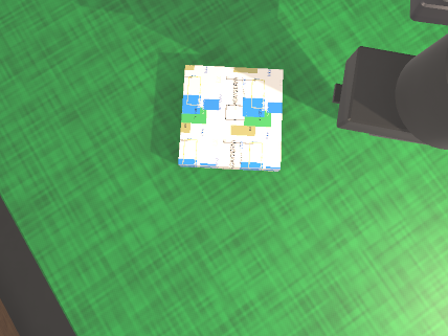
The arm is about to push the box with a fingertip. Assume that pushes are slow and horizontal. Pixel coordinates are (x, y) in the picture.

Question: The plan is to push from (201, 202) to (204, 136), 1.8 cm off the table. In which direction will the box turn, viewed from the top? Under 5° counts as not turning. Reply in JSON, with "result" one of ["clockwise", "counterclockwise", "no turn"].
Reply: {"result": "clockwise"}
